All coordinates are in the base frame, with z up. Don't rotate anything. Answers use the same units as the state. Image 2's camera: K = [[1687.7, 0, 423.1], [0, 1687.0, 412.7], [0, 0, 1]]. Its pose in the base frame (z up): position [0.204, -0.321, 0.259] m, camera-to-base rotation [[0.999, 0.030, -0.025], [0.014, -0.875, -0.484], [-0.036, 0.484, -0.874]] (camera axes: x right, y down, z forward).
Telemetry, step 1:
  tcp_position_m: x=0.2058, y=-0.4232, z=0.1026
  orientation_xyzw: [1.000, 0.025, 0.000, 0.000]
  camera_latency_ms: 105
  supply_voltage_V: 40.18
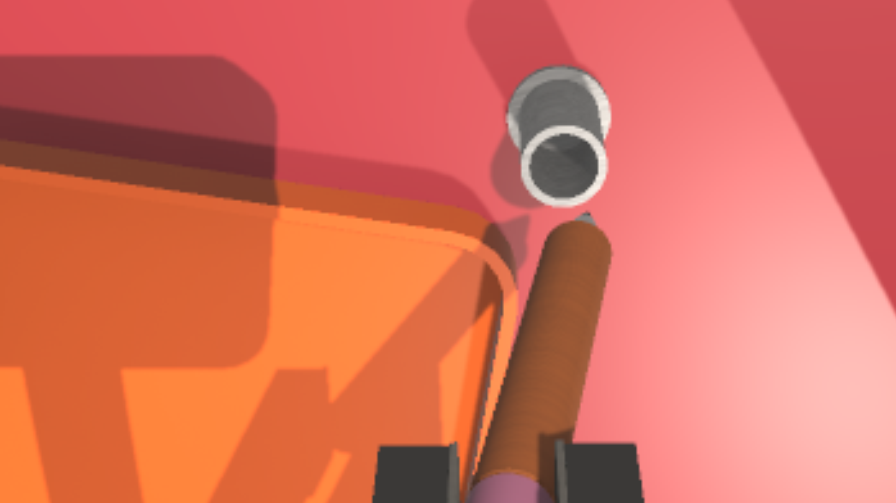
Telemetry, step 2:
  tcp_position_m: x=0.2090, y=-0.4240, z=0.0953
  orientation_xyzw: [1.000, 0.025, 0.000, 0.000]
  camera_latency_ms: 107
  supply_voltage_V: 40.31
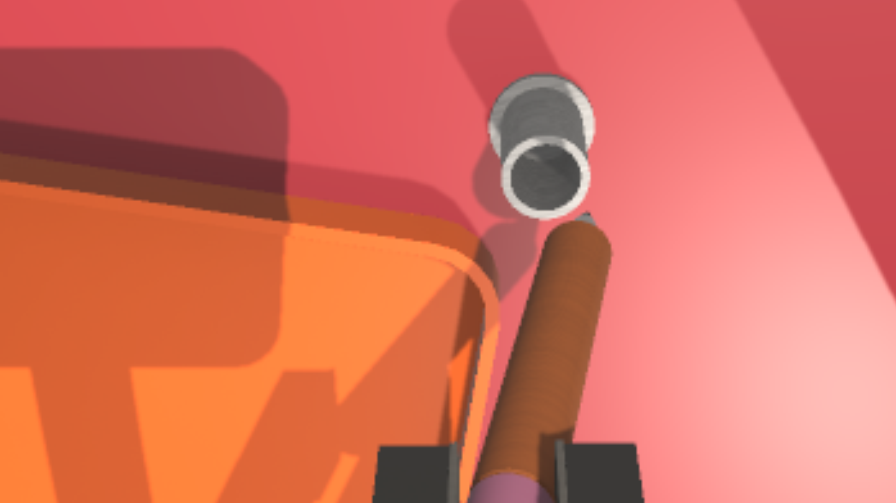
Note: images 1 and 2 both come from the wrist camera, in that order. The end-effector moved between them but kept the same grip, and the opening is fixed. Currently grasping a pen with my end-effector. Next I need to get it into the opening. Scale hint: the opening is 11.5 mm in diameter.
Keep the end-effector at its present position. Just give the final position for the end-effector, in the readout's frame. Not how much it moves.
x=0.2090, y=-0.4240, z=0.0953
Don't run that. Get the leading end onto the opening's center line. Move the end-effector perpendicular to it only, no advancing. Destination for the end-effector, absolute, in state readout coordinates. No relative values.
x=0.2027, y=-0.4220, z=0.0953
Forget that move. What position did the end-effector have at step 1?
x=0.2058, y=-0.4232, z=0.1026
